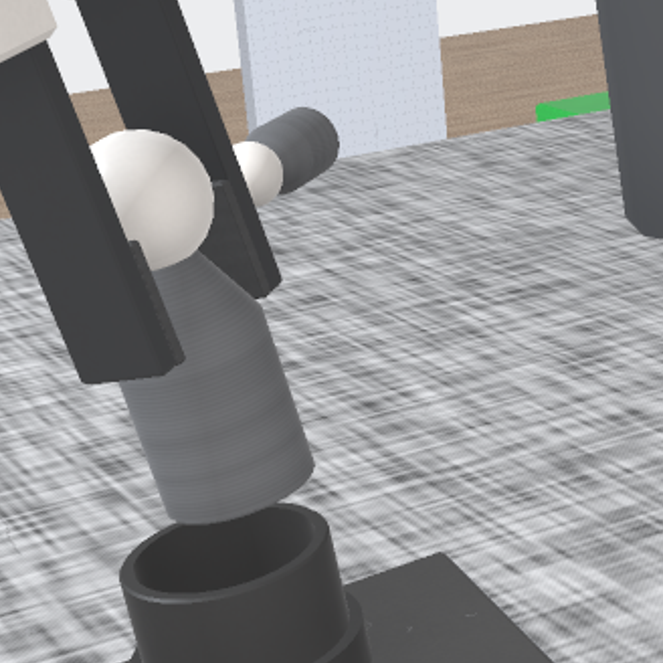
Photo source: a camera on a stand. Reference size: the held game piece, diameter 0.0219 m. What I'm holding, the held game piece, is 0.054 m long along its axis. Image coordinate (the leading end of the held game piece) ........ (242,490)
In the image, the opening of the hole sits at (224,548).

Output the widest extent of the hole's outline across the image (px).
186 px
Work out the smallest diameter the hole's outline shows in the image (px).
74 px
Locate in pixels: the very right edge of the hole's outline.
(313,525)
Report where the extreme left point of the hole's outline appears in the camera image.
(133,572)
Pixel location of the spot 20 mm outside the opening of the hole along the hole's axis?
(193,425)
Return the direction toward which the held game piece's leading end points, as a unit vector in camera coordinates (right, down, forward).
[0.24, 0.91, 0.34]
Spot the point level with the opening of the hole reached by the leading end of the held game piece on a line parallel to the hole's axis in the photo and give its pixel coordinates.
(259,559)
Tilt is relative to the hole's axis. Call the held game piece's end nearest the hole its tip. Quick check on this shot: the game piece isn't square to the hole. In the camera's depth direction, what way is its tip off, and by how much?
Toward the camera, 3°
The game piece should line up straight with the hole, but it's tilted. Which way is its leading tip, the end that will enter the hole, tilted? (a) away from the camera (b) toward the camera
b
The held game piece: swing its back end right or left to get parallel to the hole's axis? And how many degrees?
right, 5 degrees
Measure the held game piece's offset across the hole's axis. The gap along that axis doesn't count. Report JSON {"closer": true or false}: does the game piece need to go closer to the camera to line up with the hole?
{"closer": false}
